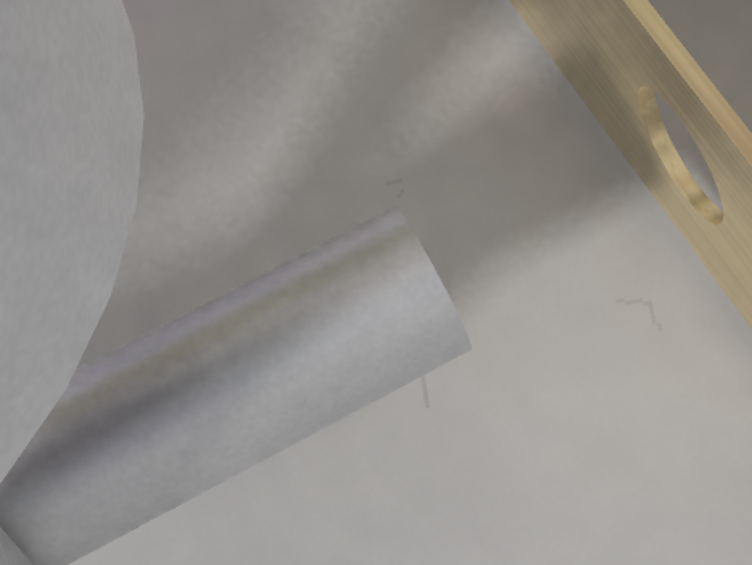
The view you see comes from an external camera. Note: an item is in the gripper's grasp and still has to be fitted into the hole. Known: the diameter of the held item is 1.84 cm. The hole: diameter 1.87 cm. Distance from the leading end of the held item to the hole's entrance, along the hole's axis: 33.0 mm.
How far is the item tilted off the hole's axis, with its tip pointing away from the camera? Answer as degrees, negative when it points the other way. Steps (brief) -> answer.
If it were straight, the item would be seen about 85° from end-on
It's seen about 86° from end-on
Its rear end leans 86 - 85 = 1° further from the camera, so its tip points nearer to the camera
=> -1
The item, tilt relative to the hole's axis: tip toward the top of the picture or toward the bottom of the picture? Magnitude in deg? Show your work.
Tip at (433, 278)
50 mm back along its center line: (20, 493)
If it were straight, that would be at (29, 511)
The difference has a component of 20.3 px toward the top of the picture
At about 9.36 px/mm, that's 20.3 / 9.36 = 2.2 mm
Its rear end leans asin(2.2 / 50) = 3° that way, so its tip points toward the bottom of the picture
=> Down, 3 deg
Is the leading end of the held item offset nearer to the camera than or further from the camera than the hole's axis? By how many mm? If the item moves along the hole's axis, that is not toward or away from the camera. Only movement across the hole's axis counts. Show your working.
Tip at (433, 278), hole at (680, 156)
Gap along the axis ≈ 33.0 mm
Pushed straight in, it lands at (678, 136)
Its miss has a component of 8.7 px nearer to the camera
Scale that way ≈ 2.1 px/mm
Offset = 8.7 / 2.1 = 4.1 mm
=> Nearer, 4.1 mm
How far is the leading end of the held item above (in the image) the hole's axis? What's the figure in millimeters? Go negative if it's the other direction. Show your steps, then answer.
Tip at (433, 278), hole at (680, 156)
Gap along the axis ≈ 33.0 mm
Pushed straight in, it lands at (678, 136)
Its miss has a component of 17.9 px toward the top of the picture
Scale that way ≈ 8.54 px/mm
Offset = 17.9 / 8.54 = 2.1 mm
=> 2.1
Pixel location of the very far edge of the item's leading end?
(428, 281)
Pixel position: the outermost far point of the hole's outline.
(664, 165)
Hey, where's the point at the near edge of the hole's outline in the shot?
(697, 146)
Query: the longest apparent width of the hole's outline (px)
157 px
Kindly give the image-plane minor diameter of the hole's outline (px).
38 px
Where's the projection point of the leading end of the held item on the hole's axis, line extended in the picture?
(439, 295)
